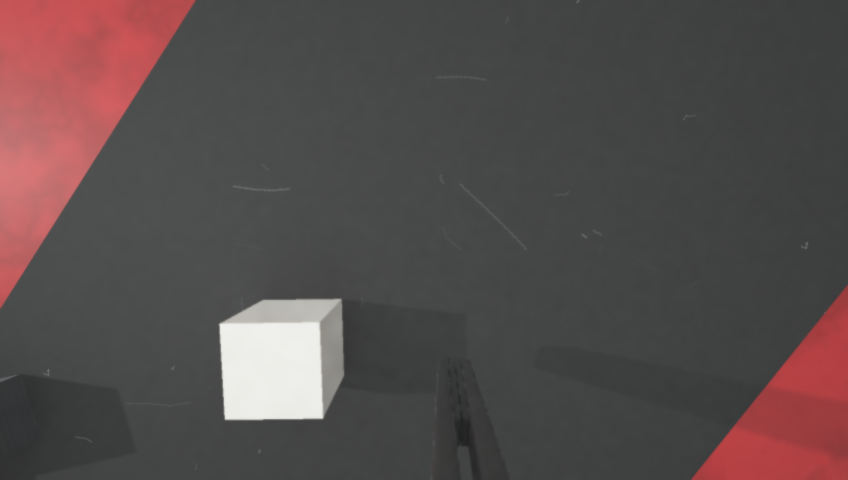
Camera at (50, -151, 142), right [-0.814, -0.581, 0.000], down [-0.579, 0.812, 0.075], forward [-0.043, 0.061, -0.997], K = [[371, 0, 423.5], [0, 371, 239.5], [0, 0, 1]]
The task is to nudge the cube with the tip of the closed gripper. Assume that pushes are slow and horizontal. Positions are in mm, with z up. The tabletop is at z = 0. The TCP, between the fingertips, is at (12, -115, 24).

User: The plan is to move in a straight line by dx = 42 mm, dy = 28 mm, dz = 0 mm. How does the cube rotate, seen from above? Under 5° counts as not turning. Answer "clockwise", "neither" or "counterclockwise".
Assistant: neither

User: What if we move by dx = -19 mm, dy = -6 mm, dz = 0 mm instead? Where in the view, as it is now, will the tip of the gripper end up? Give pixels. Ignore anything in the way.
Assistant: (510, 388)
